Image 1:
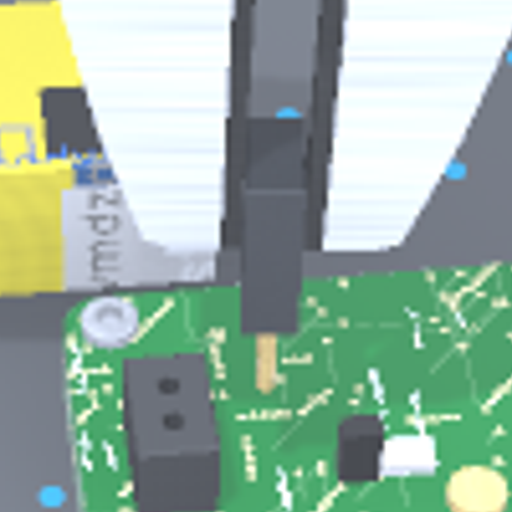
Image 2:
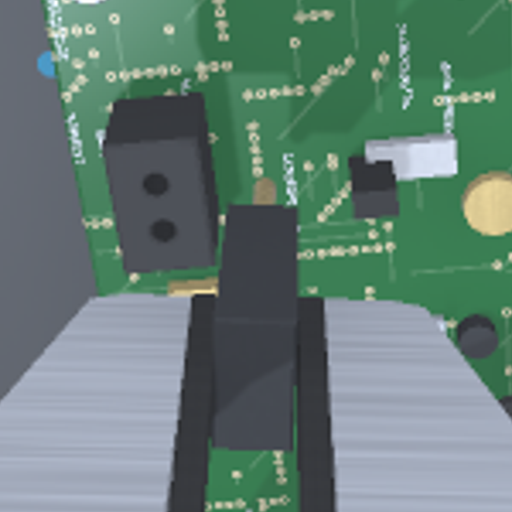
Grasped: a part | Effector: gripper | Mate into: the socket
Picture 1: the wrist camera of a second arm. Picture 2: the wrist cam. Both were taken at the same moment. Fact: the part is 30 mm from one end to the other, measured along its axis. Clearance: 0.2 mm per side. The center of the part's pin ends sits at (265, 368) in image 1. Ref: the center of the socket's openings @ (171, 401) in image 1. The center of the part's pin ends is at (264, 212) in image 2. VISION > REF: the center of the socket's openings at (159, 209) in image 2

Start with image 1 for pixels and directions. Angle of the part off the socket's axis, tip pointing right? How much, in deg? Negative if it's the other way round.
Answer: 1

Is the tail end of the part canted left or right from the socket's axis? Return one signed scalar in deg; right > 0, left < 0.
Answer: -1

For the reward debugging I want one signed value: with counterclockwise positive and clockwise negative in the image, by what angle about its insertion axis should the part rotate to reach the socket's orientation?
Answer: 8°

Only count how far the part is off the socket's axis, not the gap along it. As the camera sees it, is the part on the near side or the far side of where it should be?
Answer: the far side

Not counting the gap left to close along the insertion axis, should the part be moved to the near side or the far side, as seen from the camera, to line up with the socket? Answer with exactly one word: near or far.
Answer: near

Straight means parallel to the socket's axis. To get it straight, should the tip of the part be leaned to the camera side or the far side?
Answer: Lean it 4° to the far side.
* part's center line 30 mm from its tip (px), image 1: (275, 155)
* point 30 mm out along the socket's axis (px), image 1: (177, 207)
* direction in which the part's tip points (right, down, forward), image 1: [0.03, 0.62, 0.78]
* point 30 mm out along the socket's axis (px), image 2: (127, 396)
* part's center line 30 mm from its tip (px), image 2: (254, 385)
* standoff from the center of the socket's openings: 4 mm
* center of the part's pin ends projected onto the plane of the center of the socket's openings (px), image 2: (264, 194)
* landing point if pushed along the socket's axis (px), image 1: (263, 389)

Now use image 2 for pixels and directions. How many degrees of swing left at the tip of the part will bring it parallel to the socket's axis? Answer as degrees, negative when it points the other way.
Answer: 1
